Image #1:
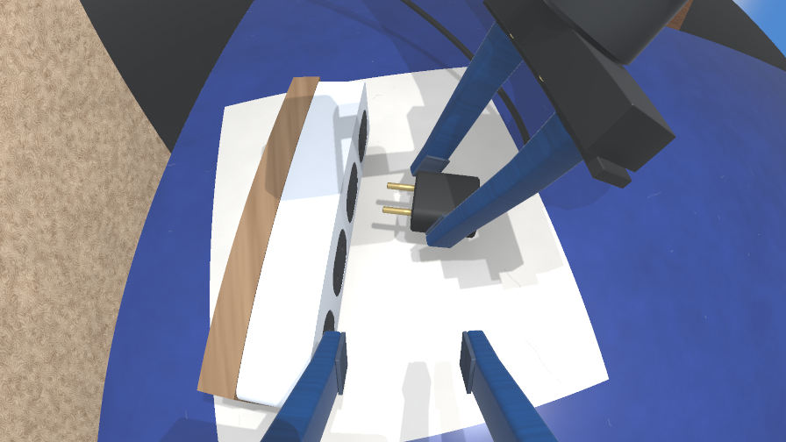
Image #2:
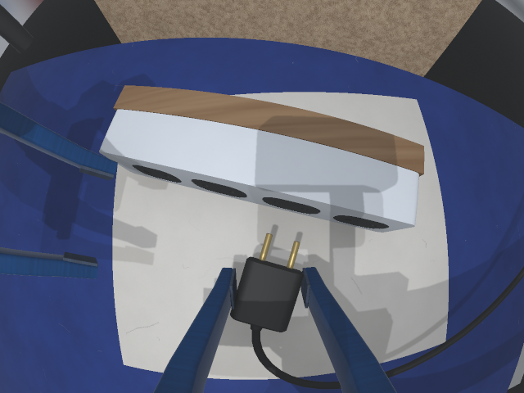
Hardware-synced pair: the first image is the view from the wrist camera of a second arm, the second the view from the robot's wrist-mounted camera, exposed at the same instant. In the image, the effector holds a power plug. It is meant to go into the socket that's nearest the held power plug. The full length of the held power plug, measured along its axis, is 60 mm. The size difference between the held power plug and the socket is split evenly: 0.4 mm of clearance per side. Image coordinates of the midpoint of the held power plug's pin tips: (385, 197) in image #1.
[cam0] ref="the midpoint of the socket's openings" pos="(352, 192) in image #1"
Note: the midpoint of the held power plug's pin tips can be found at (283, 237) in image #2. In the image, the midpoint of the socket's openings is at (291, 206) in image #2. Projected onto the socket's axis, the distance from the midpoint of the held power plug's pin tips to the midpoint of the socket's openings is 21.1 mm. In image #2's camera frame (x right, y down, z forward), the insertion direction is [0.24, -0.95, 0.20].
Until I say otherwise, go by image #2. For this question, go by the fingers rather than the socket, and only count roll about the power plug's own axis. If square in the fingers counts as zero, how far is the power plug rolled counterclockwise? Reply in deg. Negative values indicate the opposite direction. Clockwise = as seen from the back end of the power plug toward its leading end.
1

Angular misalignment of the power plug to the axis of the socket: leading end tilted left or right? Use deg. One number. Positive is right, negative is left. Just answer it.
3

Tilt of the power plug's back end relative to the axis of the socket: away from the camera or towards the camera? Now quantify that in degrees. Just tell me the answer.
0°

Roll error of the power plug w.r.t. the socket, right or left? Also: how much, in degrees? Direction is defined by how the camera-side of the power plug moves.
1° right

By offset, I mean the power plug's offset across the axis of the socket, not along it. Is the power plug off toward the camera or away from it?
away
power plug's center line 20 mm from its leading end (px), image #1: (415, 200)
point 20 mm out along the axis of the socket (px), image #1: (383, 194)
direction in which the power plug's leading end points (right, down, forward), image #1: [-0.99, -0.11, 0.08]
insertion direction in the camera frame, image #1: [-1.00, -0.07, 0.06]
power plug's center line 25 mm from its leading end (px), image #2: (272, 273)
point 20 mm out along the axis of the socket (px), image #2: (284, 235)
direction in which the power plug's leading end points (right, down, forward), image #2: [0.28, -0.94, 0.19]
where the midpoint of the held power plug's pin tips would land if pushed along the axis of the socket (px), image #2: (290, 207)
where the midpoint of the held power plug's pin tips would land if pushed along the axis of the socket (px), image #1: (353, 195)

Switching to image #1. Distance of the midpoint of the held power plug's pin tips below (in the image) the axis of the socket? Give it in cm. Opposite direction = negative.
0.17
